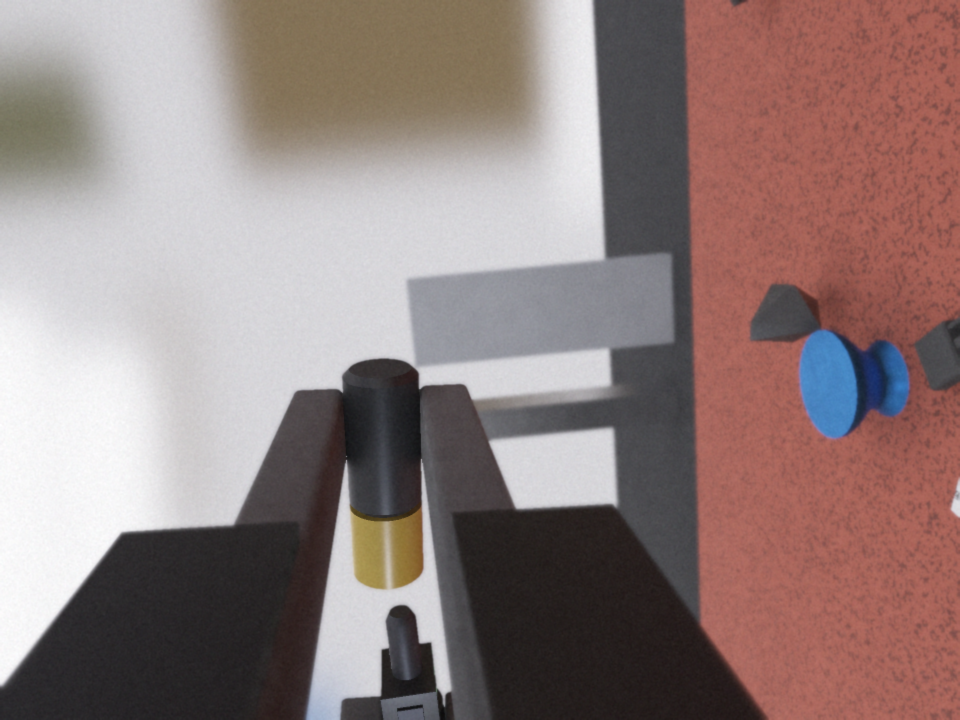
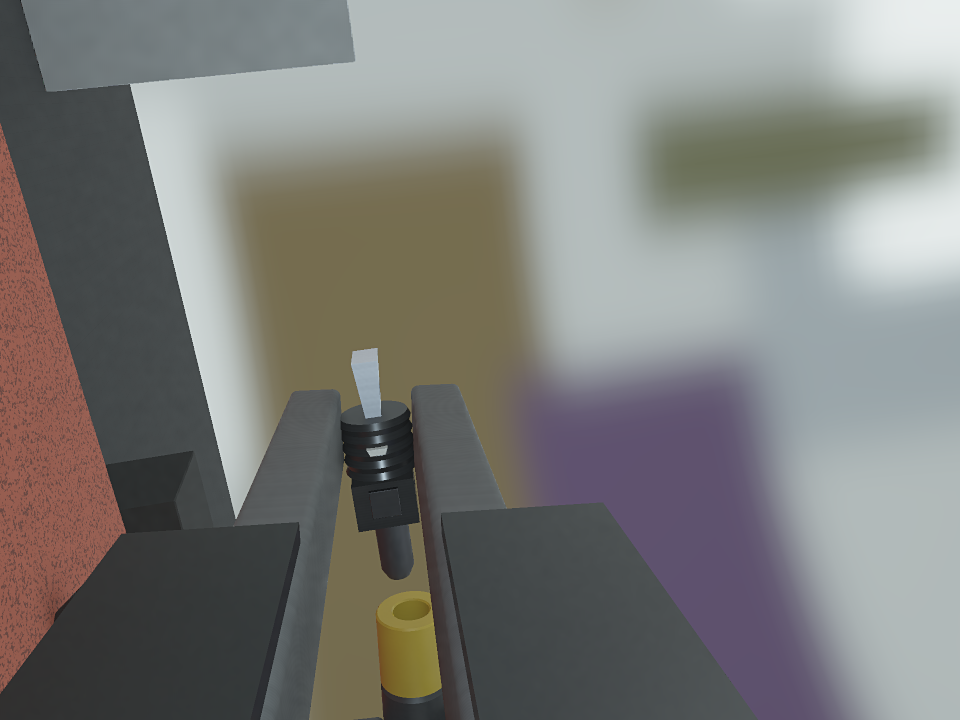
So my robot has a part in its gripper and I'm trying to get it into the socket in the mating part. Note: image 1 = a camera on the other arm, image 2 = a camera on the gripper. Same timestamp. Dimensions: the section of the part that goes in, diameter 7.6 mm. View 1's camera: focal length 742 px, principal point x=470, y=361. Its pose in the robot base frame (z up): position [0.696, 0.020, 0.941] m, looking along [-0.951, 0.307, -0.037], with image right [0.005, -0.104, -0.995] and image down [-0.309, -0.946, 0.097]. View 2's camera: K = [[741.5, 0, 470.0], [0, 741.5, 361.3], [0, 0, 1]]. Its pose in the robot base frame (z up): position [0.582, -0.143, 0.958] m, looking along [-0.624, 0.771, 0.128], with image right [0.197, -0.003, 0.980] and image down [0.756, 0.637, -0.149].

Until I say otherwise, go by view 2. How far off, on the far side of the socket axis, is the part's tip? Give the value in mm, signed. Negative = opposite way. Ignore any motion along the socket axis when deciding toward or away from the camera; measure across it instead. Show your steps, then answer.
View 2: tip at x=399, y=573, socket at x=411, y=609
View 1: tip at x=399, y=611, socket at x=388, y=569
Let g be the gap along the axis, d the offset away from view 2's camera, and s the offset to the right in view 2
s ≈ -2.2 mm
In view 2 it looks 8.0 mm out along the axis: 0.85 g + 0.53 d = 8.0
In view 1 it looks 9.7 mm out along the axis: 0.83 g - 0.56 d - 0.01 s = 9.7
Solving: g = 10.5 mm, d = -1.7 mm
=> -1.7
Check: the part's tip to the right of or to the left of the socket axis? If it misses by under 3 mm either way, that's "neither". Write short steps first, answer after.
Tip at x=399, y=573, socket at x=411, y=609
Gap along the axis ≈ 10.5 mm
Pushed straight in, it lands at x=401, y=614
Its miss has a component of 9.5 px left
Scale that way ≈ 4.29 px/mm
Offset = 9.5 / 4.29 = 2.2 mm
=> neither
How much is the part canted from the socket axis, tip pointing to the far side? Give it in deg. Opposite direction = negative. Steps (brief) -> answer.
Tip at x=399, y=573
50 mm back along its center line: x=366, y=366
If it were straight, that would be at x=385, y=362
The difference has a component of 1.8 px to the near side
At about 1.1 px/mm, that's 1.8 / 1.1 = 1.6 mm
Its back end leans asin(1.6 / 50) = 2° that way, so its tip points to the far side
=> 2
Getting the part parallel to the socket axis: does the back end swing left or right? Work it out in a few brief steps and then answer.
Tip at x=399, y=573
50 mm back along its center line: x=366, y=366
If it were straight, that would be at x=385, y=362
The difference has a component of 19.4 px left
At about 4.74 px/mm, that's 19.4 / 4.74 = 4.1 mm
Its back end leans asin(4.1 / 50) = 5° that way, so its tip points right
=> right
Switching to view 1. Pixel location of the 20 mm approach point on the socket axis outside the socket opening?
x=391, y=639
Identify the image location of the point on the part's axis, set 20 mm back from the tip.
x=408, y=680
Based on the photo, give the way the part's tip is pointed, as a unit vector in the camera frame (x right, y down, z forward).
[-0.09, -0.95, -0.29]
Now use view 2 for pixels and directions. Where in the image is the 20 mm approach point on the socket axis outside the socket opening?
x=406, y=531
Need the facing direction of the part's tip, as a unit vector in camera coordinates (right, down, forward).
[0.11, 0.95, 0.28]
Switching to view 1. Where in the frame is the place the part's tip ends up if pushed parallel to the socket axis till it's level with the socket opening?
x=398, y=573
